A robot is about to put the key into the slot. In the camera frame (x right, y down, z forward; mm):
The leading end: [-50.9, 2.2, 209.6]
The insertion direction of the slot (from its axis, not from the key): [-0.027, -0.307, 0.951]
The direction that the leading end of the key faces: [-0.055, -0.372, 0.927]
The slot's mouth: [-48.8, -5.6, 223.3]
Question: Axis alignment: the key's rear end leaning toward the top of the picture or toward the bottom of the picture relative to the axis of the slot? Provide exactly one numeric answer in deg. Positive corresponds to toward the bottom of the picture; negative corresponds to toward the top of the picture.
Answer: 4
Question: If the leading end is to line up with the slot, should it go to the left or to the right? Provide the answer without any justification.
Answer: right
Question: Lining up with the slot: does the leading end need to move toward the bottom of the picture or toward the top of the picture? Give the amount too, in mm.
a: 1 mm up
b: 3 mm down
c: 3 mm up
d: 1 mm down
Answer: c
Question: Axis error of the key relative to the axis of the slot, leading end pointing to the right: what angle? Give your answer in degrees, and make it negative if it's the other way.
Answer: -2
